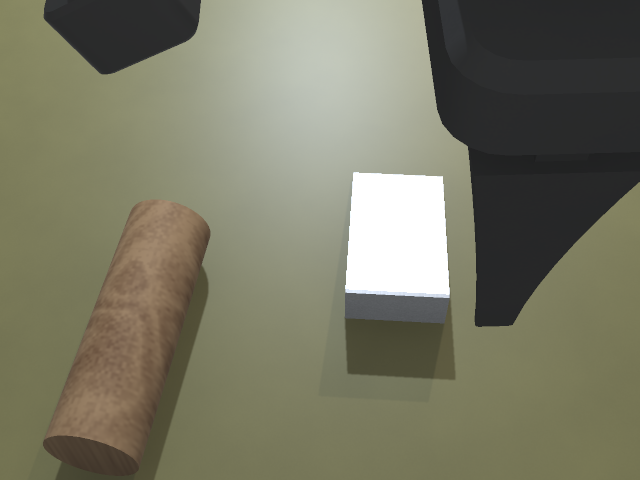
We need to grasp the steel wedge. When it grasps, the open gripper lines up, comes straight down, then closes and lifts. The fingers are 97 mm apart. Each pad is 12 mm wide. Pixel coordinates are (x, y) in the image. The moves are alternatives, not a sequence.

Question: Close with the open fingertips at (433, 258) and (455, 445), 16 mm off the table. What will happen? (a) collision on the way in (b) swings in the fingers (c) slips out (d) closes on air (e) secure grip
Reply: a

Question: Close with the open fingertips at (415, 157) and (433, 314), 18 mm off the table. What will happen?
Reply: It slips out of the fingers as they lift.
